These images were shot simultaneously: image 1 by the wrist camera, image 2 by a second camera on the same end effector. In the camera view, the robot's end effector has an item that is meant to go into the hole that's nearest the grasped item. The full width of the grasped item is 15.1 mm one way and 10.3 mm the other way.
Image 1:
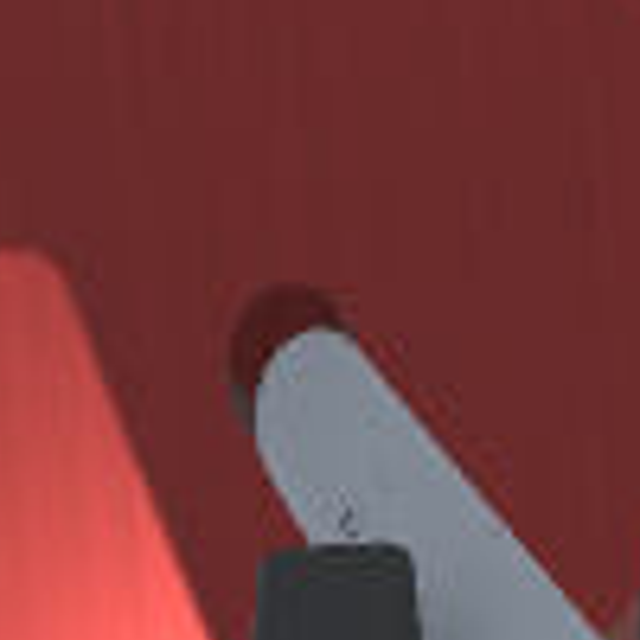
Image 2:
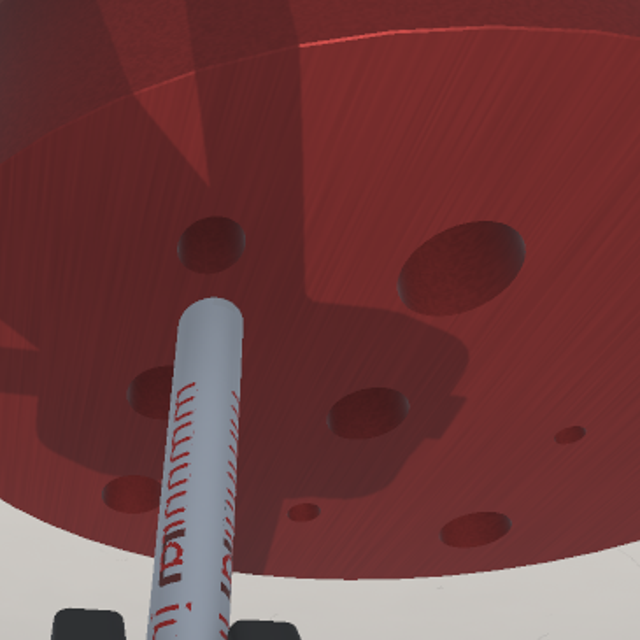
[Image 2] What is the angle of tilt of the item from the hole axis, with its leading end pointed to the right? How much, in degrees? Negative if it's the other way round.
5
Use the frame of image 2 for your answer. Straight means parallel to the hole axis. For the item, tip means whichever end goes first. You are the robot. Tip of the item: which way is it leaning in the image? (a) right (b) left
a
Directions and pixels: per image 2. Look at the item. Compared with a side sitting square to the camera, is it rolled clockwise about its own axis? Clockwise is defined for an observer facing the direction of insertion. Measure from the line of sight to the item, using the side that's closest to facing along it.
yes
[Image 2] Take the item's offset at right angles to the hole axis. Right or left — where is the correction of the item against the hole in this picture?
Right
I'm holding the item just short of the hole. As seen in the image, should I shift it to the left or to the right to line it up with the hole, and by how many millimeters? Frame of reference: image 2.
To the right, 0.6 mm
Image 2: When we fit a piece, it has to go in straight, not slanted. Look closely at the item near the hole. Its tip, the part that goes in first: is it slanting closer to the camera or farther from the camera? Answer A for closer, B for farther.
B
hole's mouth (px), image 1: (294, 374)
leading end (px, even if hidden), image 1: (317, 416)
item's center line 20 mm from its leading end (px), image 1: (368, 491)
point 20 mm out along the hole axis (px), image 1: (311, 424)
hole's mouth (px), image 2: (211, 246)
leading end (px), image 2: (210, 324)
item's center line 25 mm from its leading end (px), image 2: (200, 455)
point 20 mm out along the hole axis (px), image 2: (215, 341)
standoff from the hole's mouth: 16.7 mm
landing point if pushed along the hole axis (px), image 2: (207, 245)
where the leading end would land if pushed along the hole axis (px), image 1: (302, 375)
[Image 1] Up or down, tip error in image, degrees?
Up 3°
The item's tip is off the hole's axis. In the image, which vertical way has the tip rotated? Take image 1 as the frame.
Up
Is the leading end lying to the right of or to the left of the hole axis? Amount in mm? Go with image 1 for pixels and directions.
0.7 mm right
